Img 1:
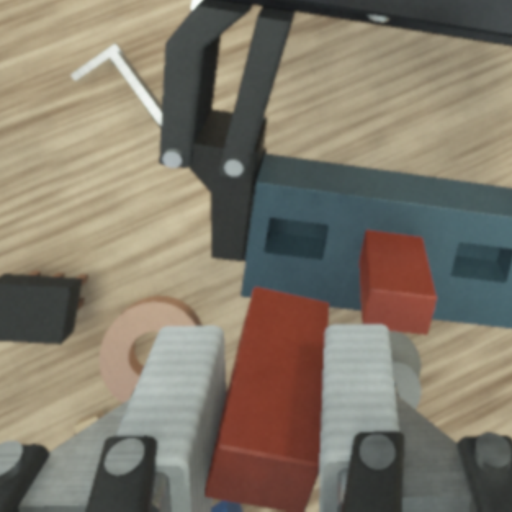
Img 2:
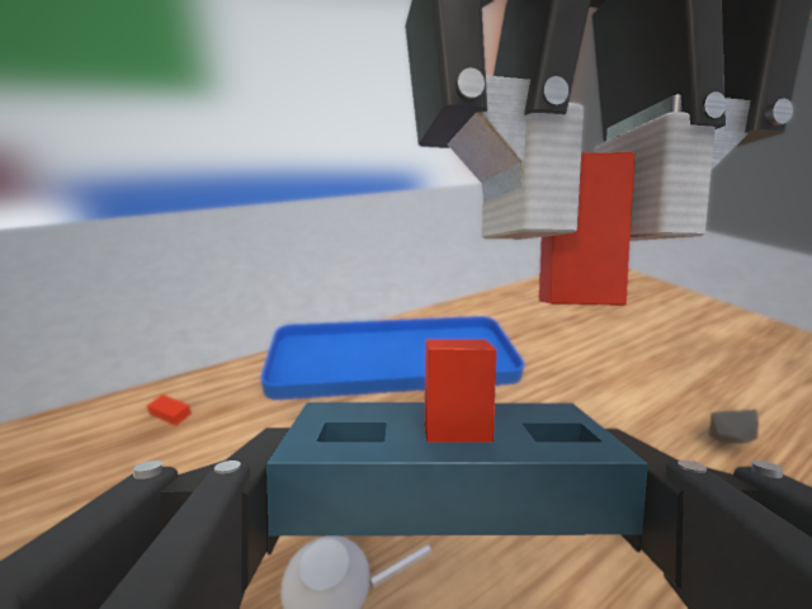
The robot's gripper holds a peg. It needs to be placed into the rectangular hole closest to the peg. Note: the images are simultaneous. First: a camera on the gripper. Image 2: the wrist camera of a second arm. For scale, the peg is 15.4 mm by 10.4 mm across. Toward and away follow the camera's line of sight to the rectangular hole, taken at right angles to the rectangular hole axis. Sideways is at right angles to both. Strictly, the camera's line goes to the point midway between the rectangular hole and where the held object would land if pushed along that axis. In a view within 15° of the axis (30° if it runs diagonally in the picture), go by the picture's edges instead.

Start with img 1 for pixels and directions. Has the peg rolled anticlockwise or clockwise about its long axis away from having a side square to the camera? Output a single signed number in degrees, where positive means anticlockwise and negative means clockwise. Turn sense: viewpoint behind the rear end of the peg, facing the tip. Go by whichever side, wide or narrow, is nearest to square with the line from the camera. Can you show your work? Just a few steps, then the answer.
Across its tip, its midline runs from [248, 305] to [323, 322]
Square to the camera, that would run from [247, 310] to [324, 318]
So it's rolled about 8° clockwise
So: -8
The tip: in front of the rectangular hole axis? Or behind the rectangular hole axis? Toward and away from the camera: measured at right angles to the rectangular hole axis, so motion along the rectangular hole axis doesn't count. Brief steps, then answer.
Img 1: tip at [285, 314], rectangular hole at [296, 238]
Img 2: tip at [579, 303], rectangular hole at [559, 431]
Let g be the gap along the axis, d the offset away from img 1's camera, and s the offset to the right in img 1
s ≈ -0.1 mm
In img 1 it looks 14.0 mm out along the axis: 0.58 g + 0.82 d = 14.0
In img 2 it looks 27.6 mm out along the axis: 0.92 g + 0.35 d - 0.17 s = 27.6
Solving: g = 32.1 mm, d = -5.7 mm
So: in front
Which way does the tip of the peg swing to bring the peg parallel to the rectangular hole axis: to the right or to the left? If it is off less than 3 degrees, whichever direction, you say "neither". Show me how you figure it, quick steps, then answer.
Tip at [285, 314]
30 mm back along its center line: [262, 476]
If it were straight, that would be at [265, 470]
The difference has a component of 1.5 px to the left
At about 6.89 px/mm, that's 1.5 / 6.89 = 0.2 mm
Its rear end leans asin(0.2 / 30) = 0° that way
So: neither
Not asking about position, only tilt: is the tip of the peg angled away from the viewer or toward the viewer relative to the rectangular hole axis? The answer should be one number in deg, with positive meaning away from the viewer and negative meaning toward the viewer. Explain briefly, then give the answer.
If it were straight, the peg would be seen about 42° from end-on
It's seen about 44° from end-on
Its rear end leans 44 - 42 = 2° away from the viewer, so its tip points toward the viewer
So: -2
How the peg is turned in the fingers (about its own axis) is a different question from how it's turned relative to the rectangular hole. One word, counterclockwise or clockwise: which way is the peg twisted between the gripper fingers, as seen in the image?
clockwise
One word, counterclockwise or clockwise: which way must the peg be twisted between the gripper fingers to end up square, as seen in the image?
counterclockwise
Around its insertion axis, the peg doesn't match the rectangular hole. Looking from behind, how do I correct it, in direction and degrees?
Counter-clockwise by 7°
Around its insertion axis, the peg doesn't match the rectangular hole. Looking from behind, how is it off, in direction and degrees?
Clockwise by 7°
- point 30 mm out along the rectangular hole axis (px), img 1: [284, 329]
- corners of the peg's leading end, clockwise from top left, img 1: [254, 284], [329, 301], [316, 342], [242, 326]
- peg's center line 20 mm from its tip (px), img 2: [583, 211]
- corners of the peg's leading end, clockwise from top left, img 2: [537, 301], [606, 302], [627, 305], [550, 304]
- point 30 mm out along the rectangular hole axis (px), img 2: [566, 309]
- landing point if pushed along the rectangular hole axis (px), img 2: [571, 442]
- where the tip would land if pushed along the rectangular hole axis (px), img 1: [298, 219]
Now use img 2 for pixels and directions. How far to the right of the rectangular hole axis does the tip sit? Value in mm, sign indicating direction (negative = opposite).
2.6
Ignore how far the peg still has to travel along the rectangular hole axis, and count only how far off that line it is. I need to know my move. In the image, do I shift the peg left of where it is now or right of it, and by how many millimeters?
Left of it, 2.6 mm
